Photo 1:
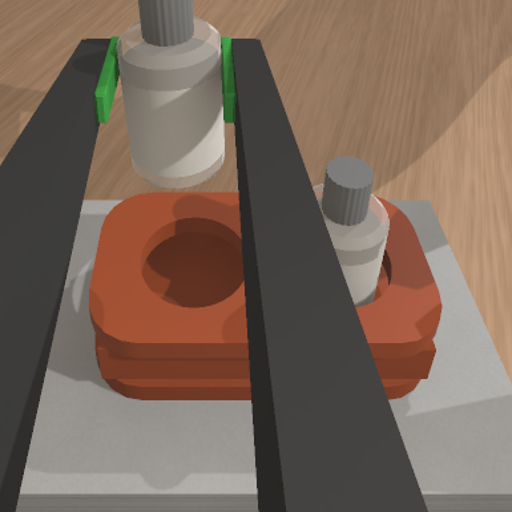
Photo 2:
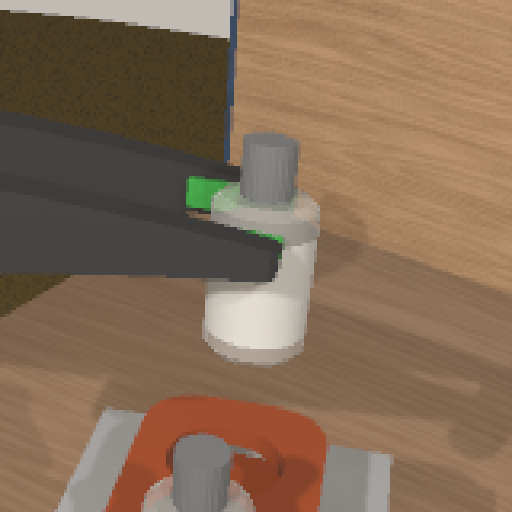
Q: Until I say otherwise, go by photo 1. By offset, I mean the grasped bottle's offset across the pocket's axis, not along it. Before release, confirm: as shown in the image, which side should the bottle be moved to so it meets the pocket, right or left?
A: Right
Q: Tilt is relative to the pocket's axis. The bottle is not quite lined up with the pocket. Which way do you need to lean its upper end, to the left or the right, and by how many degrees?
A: To the right, 3°
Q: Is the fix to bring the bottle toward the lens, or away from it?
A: Toward the lens, 4 mm.
